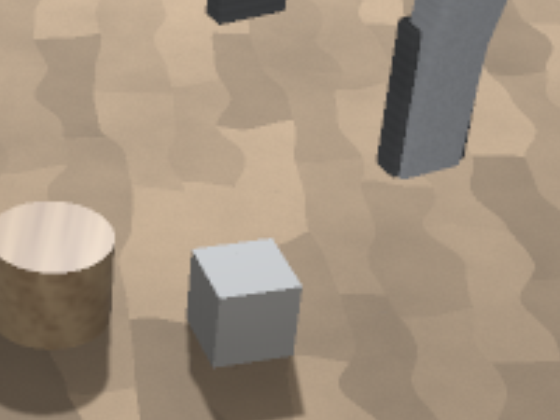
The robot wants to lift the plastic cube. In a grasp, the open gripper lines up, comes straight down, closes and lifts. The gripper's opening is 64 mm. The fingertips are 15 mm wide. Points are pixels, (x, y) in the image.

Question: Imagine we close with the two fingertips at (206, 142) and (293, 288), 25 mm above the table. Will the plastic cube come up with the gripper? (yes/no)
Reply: no
